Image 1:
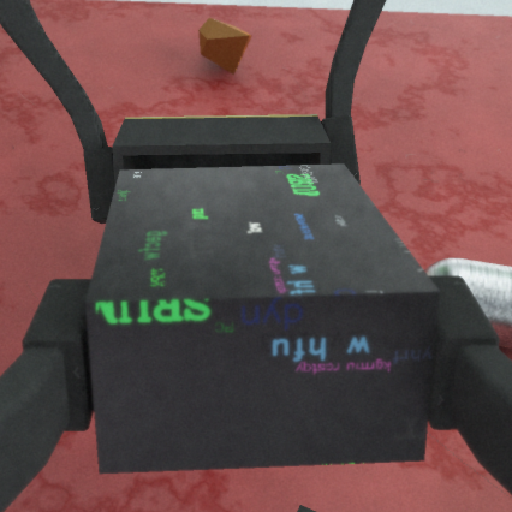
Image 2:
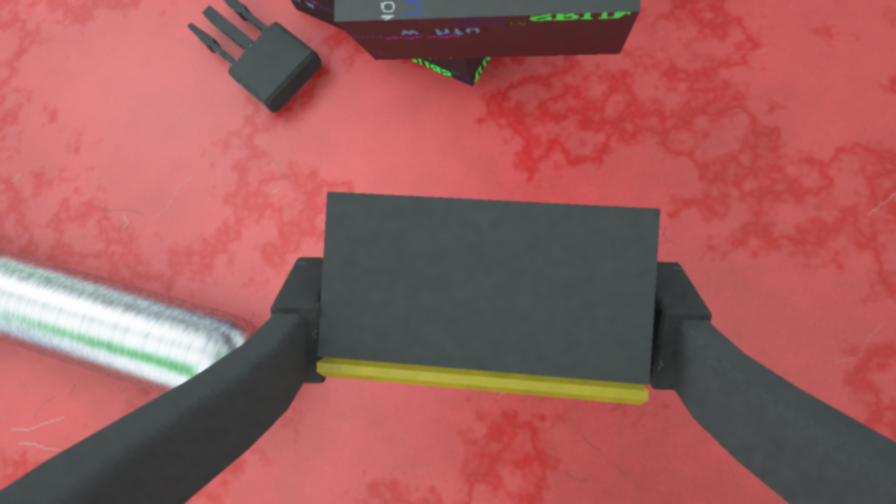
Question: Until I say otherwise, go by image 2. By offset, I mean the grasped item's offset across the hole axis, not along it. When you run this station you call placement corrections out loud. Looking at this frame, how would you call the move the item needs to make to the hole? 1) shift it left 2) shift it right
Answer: 2

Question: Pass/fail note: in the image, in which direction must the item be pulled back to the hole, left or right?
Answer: Right

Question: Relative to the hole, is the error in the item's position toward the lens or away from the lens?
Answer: Toward the lens

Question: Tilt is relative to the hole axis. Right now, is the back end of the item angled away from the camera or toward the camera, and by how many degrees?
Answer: Toward the camera, 2 degrees

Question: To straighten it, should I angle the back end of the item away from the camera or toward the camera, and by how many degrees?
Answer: Away from the camera, 2 degrees

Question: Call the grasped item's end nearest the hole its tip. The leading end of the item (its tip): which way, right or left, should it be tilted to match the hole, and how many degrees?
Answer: Left, 3°

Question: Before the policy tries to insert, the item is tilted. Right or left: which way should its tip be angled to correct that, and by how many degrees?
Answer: Left, 3 degrees
